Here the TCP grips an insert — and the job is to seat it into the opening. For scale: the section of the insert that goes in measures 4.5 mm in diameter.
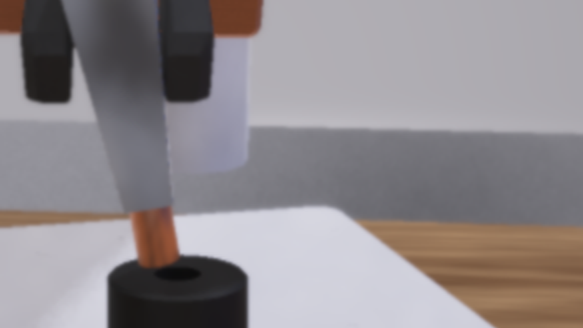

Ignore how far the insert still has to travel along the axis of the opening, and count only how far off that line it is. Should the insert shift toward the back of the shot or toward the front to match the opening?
Toward the back
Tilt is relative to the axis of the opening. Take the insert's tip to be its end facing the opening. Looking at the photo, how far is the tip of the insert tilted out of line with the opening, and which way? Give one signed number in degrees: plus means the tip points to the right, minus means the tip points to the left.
10°
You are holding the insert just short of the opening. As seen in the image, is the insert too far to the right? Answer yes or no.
No
